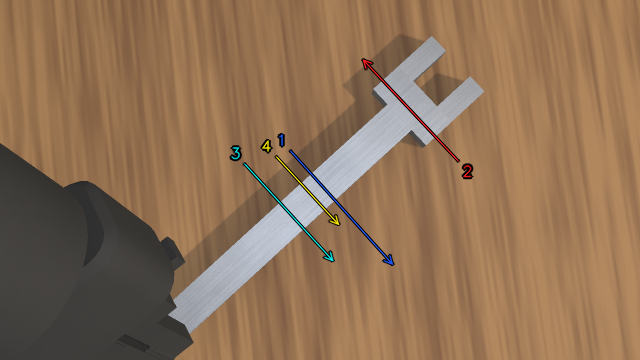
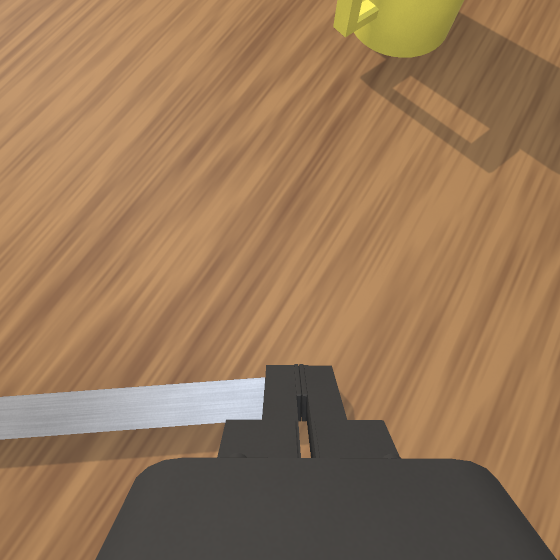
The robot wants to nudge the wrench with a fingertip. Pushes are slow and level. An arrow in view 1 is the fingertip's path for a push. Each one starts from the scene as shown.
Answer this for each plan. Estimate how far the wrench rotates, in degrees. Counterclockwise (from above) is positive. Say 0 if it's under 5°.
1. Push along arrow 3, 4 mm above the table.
23
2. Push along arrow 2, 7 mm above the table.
29
